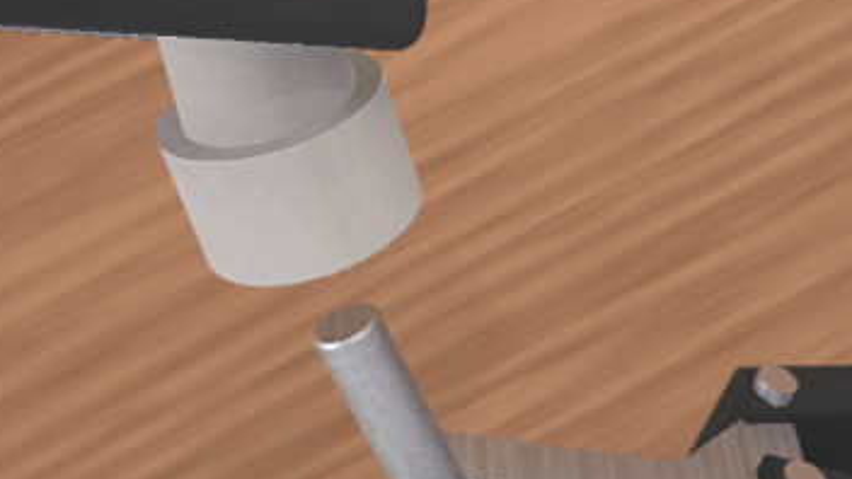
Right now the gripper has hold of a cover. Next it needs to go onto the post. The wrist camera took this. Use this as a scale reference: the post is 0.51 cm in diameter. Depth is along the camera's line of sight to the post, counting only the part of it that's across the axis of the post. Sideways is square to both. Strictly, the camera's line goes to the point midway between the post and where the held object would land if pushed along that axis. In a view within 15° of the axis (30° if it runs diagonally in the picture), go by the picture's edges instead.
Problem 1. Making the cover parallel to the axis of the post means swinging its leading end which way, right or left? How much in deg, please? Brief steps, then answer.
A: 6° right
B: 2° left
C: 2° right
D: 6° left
Leading end at [317, 224]
10 mm back along its center line: [275, 113]
If it were straight, that would be at [261, 118]
The difference has a component of 15.3 px right
At about 15.32 px/mm, that's 15.3 / 15.32 = 1.0 mm
Its tail end leans asin(1.0 / 10) = 6° that way, so its leading end points left
=> A
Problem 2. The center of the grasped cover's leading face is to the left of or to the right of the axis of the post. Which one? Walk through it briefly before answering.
Leading end at [317, 224], post at [344, 322]
Gap along the axis ≈ 9.1 mm
Pushed straight on, it lands at [365, 314]
Its miss has a component of 22.7 px right
Scale that way ≈ 14.23 px/mm
Offset = 22.7 / 14.23 = 1.6 mm
=> Right
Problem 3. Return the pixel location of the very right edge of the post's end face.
[376, 306]
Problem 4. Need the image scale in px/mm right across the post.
14.3
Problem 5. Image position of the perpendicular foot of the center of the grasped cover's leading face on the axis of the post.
[295, 233]
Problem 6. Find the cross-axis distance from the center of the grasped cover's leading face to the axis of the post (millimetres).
1.6 mm
